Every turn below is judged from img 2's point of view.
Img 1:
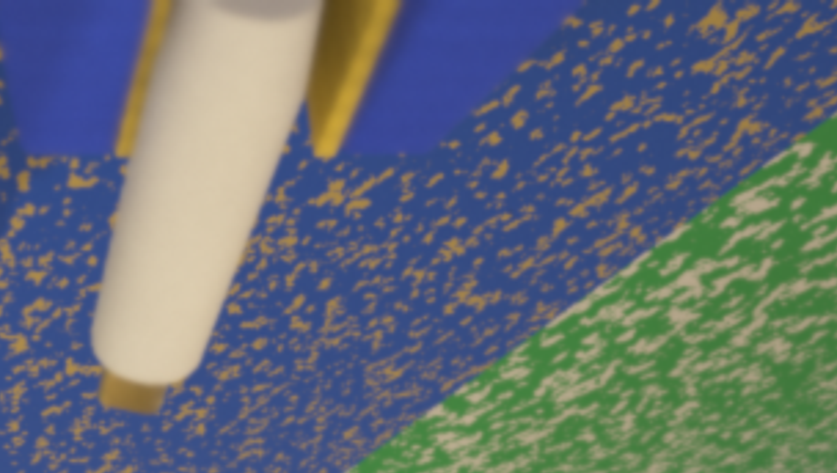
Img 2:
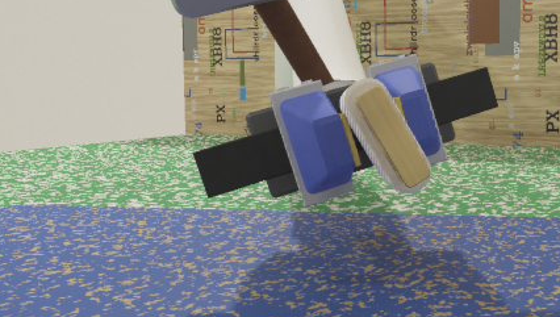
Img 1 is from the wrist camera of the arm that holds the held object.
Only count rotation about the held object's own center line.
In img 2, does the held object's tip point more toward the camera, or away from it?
Toward
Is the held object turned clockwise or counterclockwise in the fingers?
Counterclockwise
